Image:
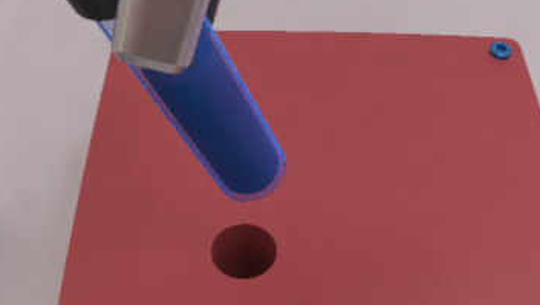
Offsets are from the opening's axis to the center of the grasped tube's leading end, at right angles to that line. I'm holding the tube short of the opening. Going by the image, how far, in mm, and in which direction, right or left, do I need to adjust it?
2.0 mm, left

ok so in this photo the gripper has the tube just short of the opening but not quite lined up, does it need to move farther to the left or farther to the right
farther to the left

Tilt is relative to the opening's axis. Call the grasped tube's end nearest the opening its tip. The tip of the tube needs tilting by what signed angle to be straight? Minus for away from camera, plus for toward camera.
+9°

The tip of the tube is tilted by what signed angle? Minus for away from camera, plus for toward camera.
-9°

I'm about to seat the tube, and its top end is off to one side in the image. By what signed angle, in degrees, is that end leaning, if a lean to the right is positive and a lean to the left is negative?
-18°

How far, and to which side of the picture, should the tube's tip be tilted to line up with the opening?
18° to the left
